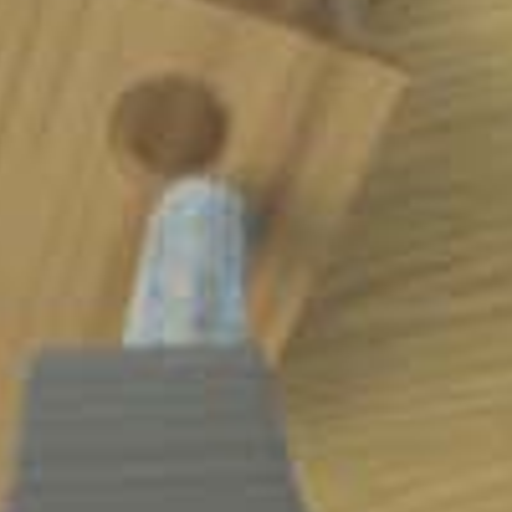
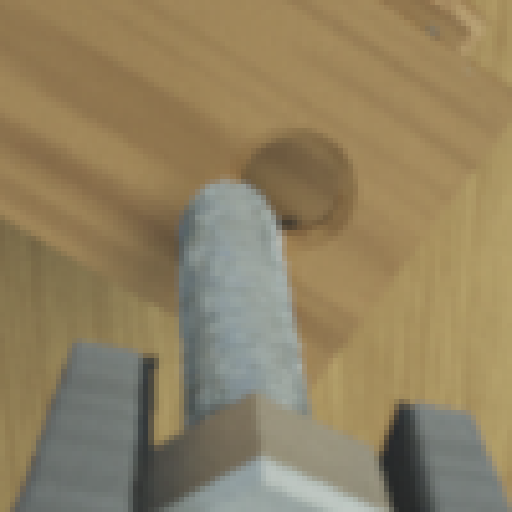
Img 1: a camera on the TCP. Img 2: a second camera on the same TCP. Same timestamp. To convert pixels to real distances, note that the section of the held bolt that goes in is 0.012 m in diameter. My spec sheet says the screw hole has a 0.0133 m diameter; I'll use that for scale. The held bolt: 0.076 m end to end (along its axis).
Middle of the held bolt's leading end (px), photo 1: (201,221)
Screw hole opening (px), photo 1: (175,136)
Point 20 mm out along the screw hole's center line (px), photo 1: (160,211)
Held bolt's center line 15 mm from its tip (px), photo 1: (192,277)
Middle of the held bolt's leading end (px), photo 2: (227,225)
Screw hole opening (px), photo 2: (290,190)
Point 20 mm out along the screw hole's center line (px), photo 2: (294,244)
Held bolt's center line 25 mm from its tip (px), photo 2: (235,307)
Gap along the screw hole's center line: 0.0084 m
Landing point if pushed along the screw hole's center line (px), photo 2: (228,204)
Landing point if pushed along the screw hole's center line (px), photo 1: (205,190)

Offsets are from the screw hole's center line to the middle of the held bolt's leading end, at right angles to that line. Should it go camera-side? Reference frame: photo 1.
Yes.

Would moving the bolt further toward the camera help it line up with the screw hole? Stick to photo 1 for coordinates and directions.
Yes

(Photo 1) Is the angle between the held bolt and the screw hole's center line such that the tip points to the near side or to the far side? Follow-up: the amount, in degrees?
3 deg to the far side

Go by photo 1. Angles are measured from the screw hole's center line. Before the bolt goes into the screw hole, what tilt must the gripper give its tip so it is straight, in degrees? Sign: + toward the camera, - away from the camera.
+3°

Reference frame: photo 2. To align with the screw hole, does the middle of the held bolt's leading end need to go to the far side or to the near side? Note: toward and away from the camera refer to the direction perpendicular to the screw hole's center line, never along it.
Near side
